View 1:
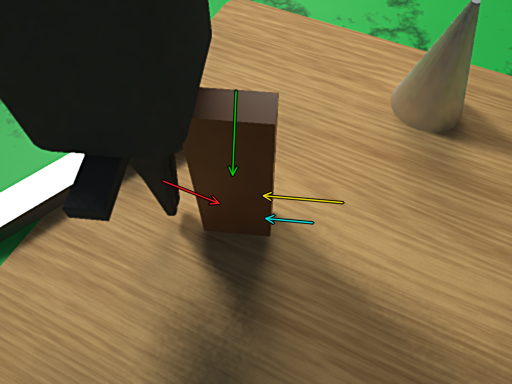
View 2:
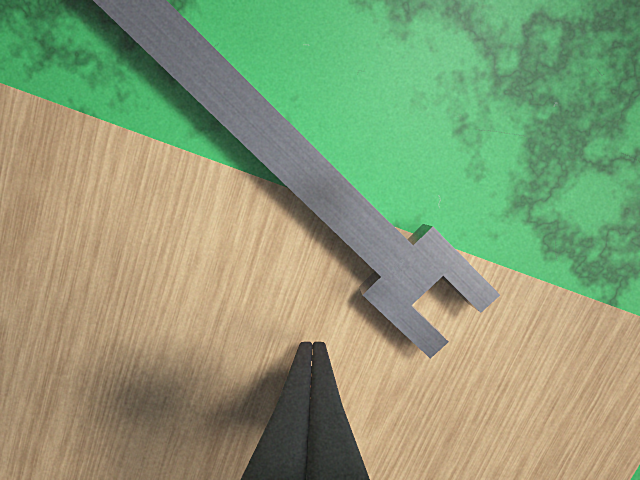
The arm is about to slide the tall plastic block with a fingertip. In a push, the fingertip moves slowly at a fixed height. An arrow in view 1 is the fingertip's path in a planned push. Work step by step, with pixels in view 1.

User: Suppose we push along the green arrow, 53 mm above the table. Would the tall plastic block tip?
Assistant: Center of mass: [234, 174]
Path: [236, 91] to [232, 175]
The push is 53 mm up, and the edge of the base is 7 mm past the center of mass.
Tipping takes table friction over about 0.1, and most tables have more.
Answer: Yes.
